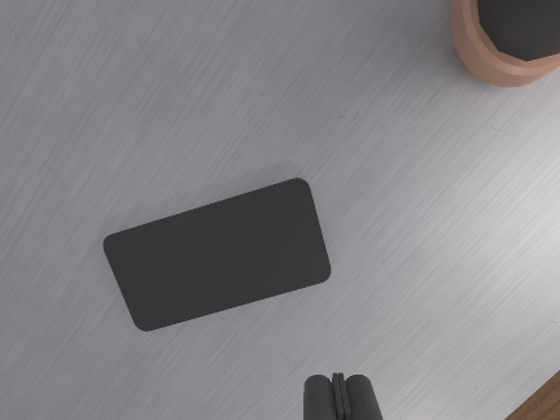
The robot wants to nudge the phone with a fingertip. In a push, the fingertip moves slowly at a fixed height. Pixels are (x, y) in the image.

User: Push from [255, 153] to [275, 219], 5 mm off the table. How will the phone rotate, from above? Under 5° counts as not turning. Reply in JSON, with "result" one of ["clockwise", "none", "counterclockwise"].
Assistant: {"result": "clockwise"}
